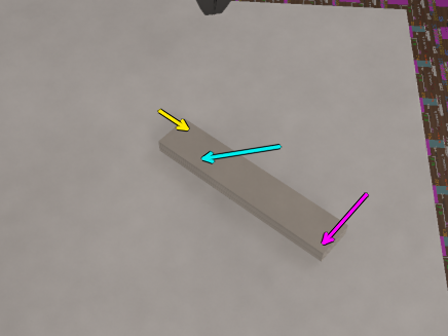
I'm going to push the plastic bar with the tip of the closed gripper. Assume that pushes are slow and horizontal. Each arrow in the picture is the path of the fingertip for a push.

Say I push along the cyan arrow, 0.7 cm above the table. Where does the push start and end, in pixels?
From (279, 146) to (203, 158)

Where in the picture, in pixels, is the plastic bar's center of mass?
(249, 186)

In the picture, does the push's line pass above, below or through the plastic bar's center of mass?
Above it

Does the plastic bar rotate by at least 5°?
Yes.
